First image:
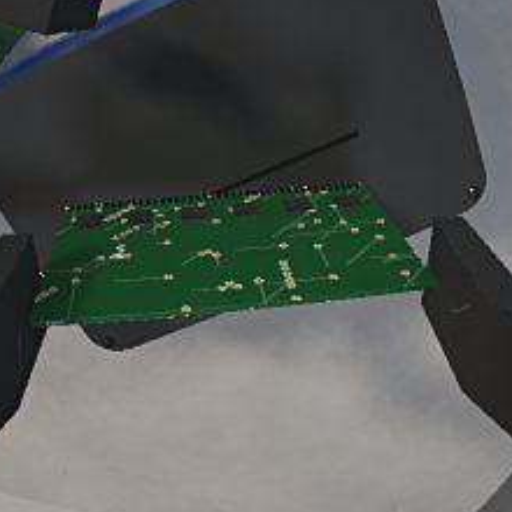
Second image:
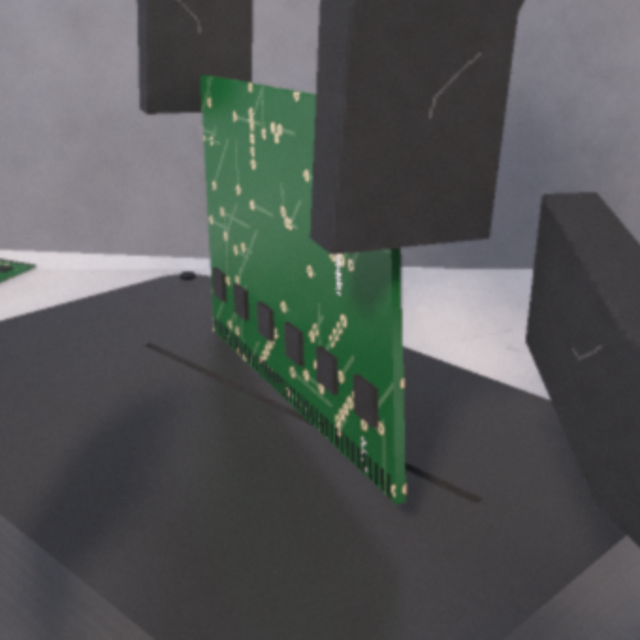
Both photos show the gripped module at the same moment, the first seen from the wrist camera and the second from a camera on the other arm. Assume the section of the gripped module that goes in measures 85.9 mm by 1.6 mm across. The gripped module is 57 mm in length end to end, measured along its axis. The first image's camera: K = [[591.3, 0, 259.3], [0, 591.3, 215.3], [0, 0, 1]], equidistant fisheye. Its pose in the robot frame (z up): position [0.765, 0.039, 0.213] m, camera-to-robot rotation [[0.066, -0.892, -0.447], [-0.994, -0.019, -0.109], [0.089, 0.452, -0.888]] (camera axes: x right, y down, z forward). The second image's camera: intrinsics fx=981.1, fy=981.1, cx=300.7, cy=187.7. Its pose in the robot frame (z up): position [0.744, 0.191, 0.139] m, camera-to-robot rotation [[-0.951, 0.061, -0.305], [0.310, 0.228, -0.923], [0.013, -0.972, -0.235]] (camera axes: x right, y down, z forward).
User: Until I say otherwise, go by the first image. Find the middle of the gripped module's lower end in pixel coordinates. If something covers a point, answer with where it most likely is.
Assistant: x=215, y=195

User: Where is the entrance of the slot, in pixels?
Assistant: x=221, y=191

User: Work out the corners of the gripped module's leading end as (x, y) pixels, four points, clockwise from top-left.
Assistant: x=72, y=204, x=353, y=182, x=353, y=187, x=73, y=210

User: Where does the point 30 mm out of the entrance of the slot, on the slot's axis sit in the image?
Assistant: x=225, y=242

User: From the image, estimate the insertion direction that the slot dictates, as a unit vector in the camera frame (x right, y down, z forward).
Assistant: [-0.09, -0.45, 0.89]

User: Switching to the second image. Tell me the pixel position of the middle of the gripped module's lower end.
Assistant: x=288, y=399

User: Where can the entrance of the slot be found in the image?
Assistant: x=286, y=409

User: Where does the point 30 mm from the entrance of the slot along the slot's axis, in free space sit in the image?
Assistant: x=288, y=255

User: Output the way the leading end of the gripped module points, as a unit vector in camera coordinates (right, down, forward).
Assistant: [0.04, 0.98, 0.18]

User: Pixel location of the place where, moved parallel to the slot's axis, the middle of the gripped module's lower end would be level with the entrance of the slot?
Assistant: x=288, y=414

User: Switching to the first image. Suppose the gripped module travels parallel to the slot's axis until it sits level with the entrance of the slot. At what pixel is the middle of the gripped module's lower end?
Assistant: x=214, y=191

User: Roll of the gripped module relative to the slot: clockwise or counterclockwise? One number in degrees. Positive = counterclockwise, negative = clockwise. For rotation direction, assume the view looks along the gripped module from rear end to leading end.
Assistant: -22.5

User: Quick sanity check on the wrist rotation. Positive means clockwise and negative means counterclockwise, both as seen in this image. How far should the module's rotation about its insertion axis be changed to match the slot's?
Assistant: -22.5°

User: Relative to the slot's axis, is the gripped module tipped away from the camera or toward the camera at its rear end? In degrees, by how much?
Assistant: toward, 1.3°

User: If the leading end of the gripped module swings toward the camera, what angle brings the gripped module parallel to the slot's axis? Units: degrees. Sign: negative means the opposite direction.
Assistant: 1.3

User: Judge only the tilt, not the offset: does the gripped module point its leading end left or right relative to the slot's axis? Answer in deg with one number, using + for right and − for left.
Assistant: -3.9

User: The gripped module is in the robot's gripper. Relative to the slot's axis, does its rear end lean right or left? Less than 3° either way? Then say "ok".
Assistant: right

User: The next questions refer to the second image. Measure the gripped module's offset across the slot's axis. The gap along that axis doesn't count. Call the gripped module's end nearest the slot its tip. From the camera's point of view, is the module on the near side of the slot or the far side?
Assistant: The near side.

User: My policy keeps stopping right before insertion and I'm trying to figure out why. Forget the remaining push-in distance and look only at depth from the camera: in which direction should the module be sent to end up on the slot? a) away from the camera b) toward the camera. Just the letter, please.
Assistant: a
